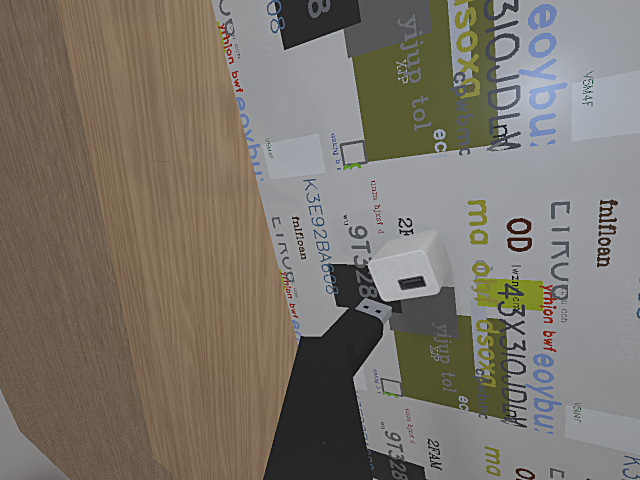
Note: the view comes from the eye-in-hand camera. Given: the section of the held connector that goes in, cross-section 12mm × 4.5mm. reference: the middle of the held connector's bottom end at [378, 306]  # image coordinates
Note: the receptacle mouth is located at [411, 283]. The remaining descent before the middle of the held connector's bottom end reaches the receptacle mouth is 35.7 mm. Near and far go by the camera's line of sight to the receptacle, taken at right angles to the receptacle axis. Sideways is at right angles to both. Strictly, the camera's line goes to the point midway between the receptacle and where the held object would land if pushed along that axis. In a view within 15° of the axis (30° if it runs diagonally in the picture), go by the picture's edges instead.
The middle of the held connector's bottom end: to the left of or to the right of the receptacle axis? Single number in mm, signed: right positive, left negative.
-6.7
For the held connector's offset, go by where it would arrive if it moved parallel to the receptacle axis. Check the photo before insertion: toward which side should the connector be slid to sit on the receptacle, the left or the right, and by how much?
The right, 6.7 mm
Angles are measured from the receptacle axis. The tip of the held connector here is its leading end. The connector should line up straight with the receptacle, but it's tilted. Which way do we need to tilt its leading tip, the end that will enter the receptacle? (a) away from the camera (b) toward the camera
a
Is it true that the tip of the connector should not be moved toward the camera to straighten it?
Yes
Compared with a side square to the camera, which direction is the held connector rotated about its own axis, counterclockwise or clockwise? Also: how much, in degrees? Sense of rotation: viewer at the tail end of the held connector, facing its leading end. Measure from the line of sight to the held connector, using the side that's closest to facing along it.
28.0° counterclockwise
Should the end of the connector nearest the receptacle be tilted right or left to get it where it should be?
left
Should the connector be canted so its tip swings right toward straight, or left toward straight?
Left
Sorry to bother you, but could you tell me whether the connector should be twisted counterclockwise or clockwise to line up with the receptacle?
Counterclockwise
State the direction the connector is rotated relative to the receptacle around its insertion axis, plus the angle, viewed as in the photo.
clockwise, 26.5°
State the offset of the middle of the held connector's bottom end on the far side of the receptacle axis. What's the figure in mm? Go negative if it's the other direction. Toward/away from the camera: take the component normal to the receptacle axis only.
-4.2
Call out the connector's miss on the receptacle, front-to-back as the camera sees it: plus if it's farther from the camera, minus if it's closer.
-4.2 mm
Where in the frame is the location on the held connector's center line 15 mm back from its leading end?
[361, 327]
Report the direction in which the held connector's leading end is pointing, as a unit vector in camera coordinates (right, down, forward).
[0.55, -0.38, 0.74]
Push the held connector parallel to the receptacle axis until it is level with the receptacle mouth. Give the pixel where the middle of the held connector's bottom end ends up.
[403, 269]
